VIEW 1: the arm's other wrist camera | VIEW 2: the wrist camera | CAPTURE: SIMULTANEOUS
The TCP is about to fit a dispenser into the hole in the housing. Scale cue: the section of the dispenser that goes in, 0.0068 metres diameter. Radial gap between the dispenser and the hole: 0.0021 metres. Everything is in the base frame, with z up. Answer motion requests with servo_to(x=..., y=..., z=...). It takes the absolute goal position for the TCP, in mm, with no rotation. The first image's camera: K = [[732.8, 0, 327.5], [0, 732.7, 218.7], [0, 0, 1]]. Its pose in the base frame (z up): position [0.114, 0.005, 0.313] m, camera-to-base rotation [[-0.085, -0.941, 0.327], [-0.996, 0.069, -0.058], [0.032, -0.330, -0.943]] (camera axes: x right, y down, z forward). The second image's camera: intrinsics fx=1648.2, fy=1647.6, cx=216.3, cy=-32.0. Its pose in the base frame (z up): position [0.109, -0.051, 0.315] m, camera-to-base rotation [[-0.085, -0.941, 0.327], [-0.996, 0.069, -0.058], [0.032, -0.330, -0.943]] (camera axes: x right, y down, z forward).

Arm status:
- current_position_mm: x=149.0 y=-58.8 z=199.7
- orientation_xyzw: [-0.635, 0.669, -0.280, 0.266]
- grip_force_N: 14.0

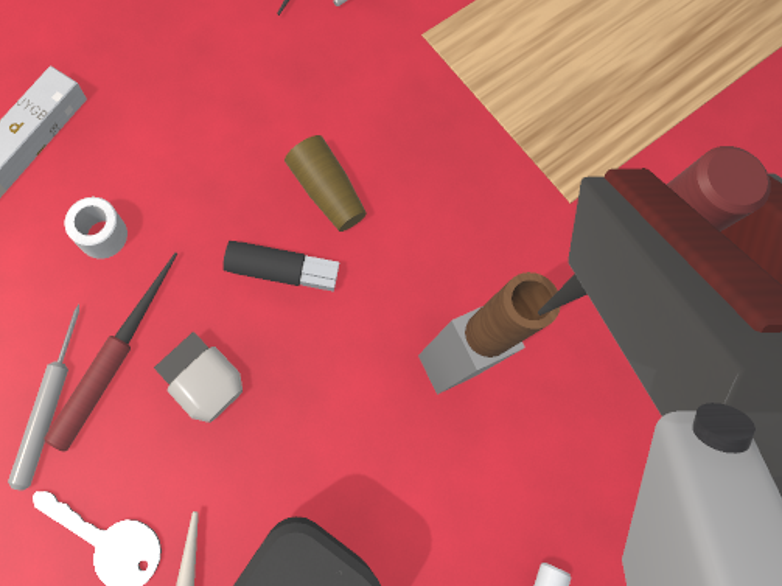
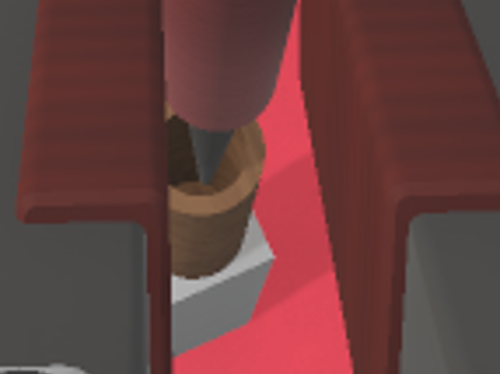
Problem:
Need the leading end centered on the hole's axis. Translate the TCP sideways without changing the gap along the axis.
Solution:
servo_to(x=153.2, y=-58.7, z=199.7)

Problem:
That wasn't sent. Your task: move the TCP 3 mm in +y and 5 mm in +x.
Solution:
servo_to(x=154.0, y=-55.8, z=199.7)
